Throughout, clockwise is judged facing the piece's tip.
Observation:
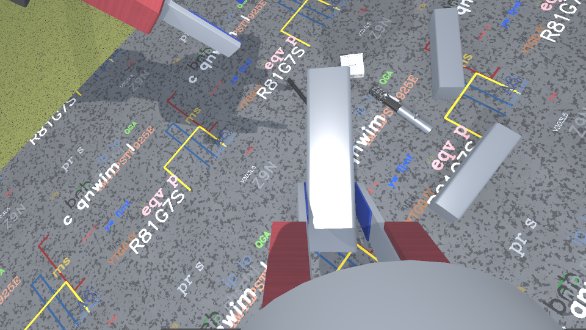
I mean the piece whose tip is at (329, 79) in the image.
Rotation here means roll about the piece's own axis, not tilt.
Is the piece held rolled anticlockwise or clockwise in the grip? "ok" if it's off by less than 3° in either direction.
Clockwise
